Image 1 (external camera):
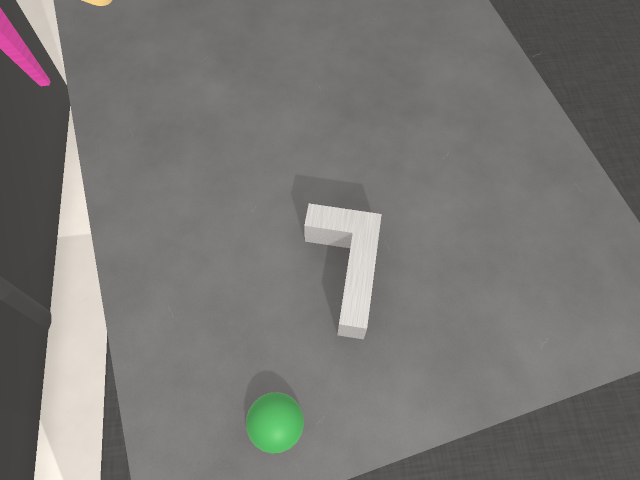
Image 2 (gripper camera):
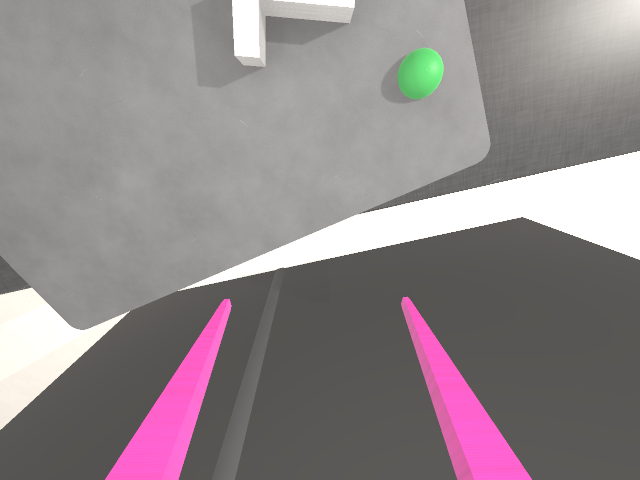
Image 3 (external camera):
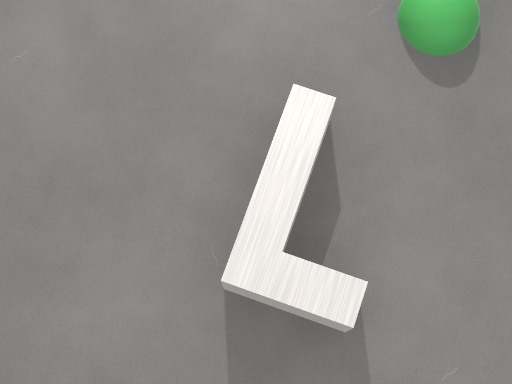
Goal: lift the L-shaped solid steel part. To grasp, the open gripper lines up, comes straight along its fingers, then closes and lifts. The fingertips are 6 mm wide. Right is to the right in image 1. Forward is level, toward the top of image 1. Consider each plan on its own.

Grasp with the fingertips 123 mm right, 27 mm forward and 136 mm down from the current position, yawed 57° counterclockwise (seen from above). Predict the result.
A finger hits the L-shaped solid steel part on the way in.

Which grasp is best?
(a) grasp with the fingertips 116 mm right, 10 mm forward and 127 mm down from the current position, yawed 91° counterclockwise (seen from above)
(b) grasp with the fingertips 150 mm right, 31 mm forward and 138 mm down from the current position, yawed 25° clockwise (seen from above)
(b)

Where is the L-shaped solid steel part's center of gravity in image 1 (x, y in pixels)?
[350, 259]

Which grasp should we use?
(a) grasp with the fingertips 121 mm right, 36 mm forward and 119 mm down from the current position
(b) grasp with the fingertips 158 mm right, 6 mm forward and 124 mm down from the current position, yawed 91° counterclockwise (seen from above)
(b)

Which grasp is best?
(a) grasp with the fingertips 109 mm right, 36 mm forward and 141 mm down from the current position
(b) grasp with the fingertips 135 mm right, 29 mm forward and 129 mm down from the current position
(b)

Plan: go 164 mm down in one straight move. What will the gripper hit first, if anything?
The table

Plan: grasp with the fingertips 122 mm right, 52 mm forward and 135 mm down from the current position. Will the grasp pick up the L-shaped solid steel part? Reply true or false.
false

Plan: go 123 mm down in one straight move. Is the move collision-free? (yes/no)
yes

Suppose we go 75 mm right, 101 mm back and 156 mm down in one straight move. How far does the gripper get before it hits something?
About 186 mm
